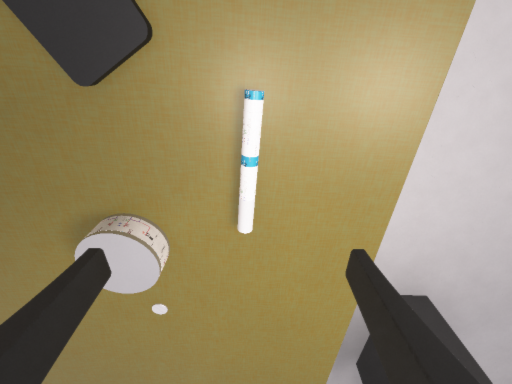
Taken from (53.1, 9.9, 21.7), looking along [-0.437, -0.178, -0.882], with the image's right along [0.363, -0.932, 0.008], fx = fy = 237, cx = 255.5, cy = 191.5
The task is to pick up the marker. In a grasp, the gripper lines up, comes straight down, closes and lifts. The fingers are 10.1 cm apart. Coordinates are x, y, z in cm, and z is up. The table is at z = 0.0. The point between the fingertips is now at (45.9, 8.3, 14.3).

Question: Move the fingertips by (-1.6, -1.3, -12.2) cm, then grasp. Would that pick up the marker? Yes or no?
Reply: No
